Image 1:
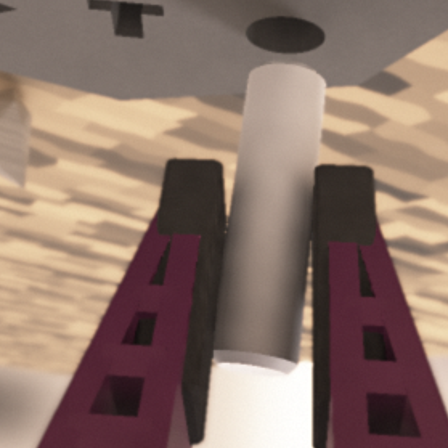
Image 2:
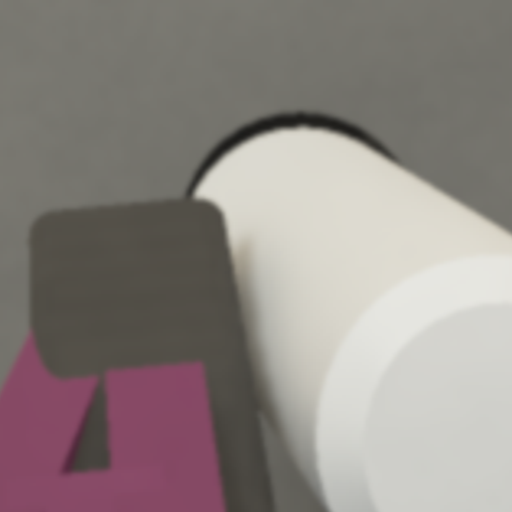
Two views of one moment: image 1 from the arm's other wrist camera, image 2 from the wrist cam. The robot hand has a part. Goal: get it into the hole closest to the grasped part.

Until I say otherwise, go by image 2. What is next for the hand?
Swing the part's rear end 3.2° to the left, pivoting on its leading end. Move the part 1 mm to the right. Then push it straight in.
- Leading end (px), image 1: (287, 73)
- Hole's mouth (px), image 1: (285, 35)
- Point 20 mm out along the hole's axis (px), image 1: (275, 193)
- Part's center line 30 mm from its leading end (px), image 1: (256, 333)
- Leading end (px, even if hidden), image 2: (298, 249)
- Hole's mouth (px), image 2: (301, 235)
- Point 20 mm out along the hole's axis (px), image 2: (363, 316)
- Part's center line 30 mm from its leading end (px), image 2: (473, 417)
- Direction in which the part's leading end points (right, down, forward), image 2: [-0.03, 0.07, 1.00]
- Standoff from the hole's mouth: 5 mm
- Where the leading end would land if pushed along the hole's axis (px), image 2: (285, 231)
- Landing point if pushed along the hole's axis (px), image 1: (290, 36)
